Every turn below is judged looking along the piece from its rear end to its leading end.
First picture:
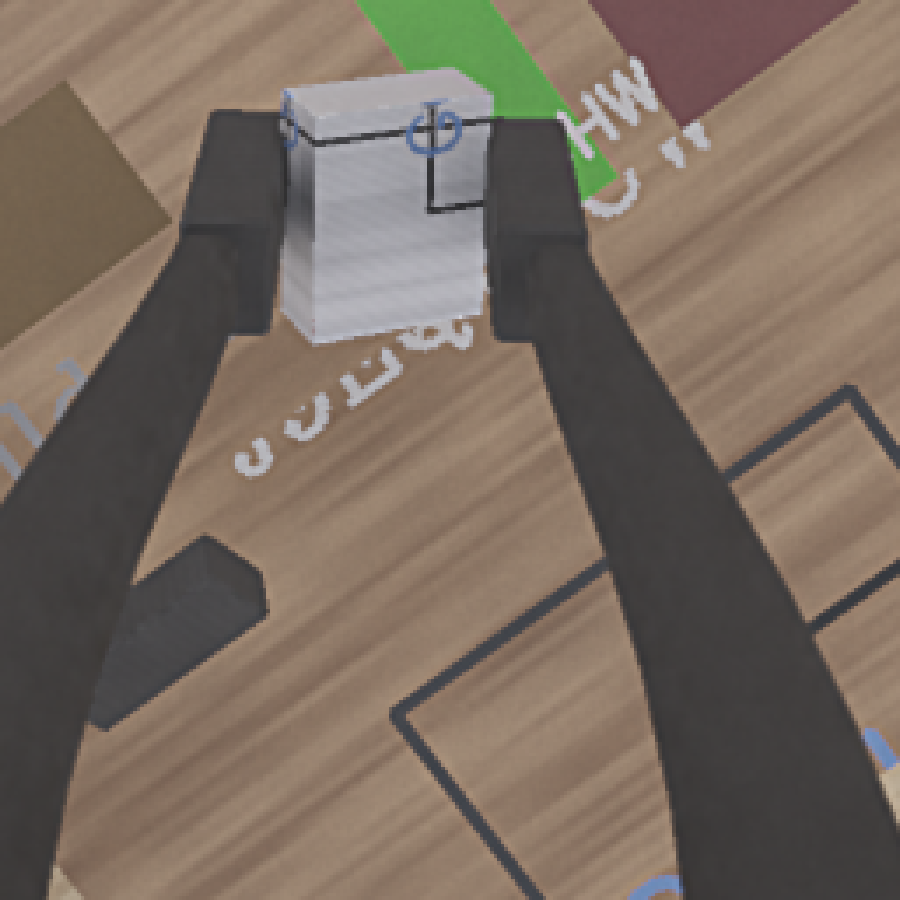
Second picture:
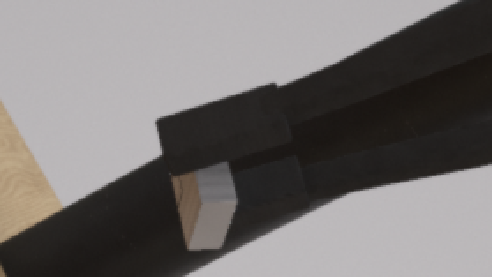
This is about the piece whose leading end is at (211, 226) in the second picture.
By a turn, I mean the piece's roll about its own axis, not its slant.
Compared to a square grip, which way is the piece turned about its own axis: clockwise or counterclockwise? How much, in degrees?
counterclockwise, 25°
